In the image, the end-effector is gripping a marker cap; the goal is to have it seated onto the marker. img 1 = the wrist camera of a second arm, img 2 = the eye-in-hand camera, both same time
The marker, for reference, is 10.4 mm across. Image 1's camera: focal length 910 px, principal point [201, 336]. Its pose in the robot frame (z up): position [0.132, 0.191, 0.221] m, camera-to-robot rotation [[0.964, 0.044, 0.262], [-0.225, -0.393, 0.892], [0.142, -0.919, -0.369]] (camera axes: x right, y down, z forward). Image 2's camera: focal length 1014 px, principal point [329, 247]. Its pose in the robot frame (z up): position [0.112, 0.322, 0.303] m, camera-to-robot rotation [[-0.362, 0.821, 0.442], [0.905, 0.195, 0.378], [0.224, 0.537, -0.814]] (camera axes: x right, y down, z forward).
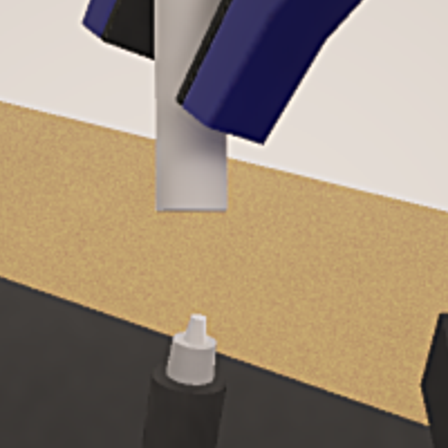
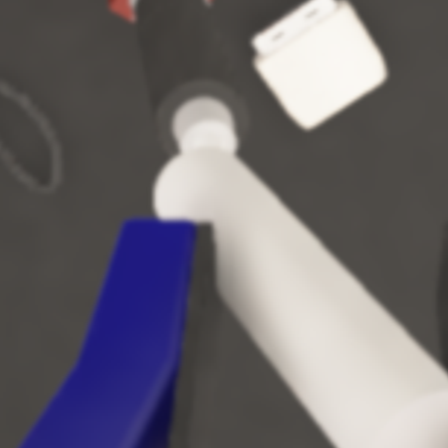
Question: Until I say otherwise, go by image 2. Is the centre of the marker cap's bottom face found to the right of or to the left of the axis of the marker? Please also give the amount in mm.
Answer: 3.1 mm left
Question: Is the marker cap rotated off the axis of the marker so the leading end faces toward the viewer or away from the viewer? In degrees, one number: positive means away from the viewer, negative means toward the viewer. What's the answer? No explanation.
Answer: -4
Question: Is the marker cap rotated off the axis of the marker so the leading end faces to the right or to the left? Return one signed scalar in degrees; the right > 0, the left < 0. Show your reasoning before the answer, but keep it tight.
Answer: Leading end at [199, 188]
50 mm back along its center line: [385, 404]
If it were straight, that would be at [258, 429]
The difference has a component of 131.2 px to the right
At about 9.61 px/mm, that's 131.2 / 9.61 = 13.7 mm
Its back end leans asin(13.7 / 50) = 16° that way, so its leading end points to the left
Answer: -16
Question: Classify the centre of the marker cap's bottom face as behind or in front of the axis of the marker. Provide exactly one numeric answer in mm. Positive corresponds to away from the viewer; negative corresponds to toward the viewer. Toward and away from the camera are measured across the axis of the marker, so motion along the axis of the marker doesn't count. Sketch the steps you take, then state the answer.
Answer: Image 2: leading end at [199, 188], marker at [212, 160]
Image 1: leading end at [191, 211], marker at [198, 317]
Let g be the gap along the axis, d the offset away from image 2's camera, and s the offset to the right in image 2
s ≈ -3.1 mm
In image 2 it looks 3.4 mm out along the axis: 0.48 g + 0.88 d + 0.02 s = 3.4
In image 1 it looks 20.0 mm out along the axis: 0.94 g + 0.26 d + 0.24 s = 20.0
Solving: g = 24.7 mm, d = -9.5 mm
Answer: -9.5
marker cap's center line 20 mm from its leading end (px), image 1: [191, 105]
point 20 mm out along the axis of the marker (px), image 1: [212, 226]
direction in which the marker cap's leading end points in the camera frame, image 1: [0.00, 0.99, 0.13]
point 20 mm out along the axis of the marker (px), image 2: [230, 222]
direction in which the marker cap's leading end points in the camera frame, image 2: [-0.49, -0.50, 0.71]
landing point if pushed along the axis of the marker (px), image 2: [181, 113]
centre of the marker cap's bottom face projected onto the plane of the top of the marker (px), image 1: [174, 329]
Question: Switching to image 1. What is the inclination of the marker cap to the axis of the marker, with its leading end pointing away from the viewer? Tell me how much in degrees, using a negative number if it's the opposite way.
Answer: -14
